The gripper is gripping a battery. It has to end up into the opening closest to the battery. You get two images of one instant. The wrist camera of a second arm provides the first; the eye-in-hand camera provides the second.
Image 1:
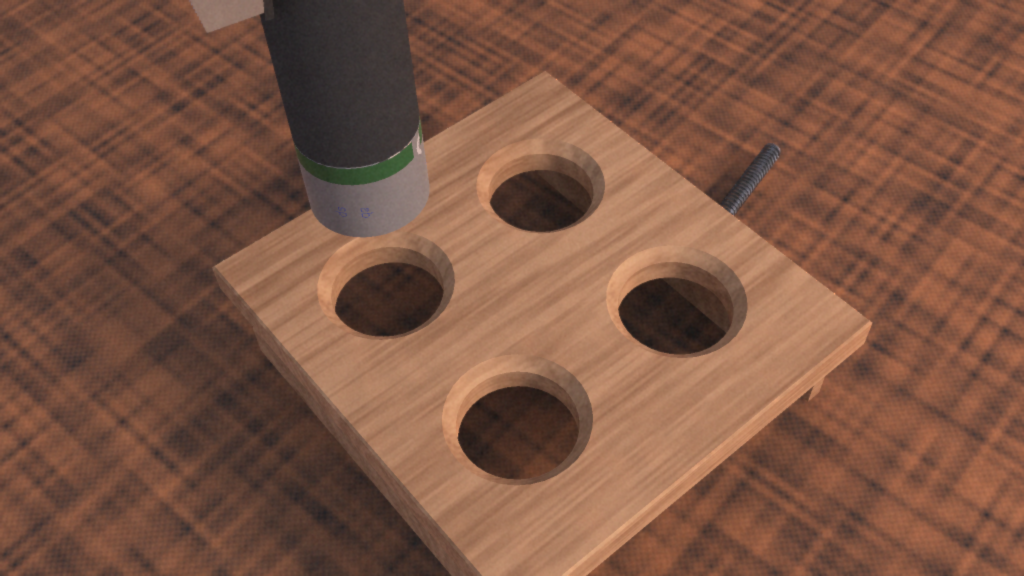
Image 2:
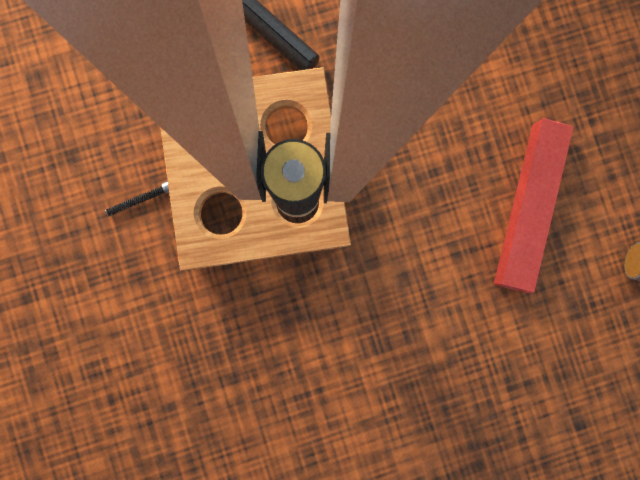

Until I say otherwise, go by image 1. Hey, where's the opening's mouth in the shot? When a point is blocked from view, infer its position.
(386, 283)
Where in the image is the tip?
(370, 194)
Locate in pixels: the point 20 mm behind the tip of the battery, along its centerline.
(349, 93)
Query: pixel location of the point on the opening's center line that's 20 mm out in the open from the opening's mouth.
(371, 203)
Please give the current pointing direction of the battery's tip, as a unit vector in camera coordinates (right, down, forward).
[0.04, 0.63, 0.77]
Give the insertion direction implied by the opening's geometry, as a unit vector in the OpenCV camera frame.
[0.02, 0.61, 0.79]
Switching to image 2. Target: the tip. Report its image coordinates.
(296, 194)
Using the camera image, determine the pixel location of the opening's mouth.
(297, 201)
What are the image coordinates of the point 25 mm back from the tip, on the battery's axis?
(295, 187)
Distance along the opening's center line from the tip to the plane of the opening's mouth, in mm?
22.1 mm
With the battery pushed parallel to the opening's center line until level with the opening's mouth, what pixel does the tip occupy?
(297, 201)
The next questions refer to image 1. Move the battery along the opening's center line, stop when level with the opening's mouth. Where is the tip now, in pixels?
(386, 283)
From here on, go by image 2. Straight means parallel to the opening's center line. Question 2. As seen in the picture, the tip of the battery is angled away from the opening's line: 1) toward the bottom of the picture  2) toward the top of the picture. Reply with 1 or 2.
2
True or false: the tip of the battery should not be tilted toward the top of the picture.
True
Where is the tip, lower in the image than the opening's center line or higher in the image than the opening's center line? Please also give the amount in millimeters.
0.1 mm higher
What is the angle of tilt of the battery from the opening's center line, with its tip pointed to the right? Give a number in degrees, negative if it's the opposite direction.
0.2
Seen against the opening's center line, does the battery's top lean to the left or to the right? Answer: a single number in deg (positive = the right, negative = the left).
-0.2
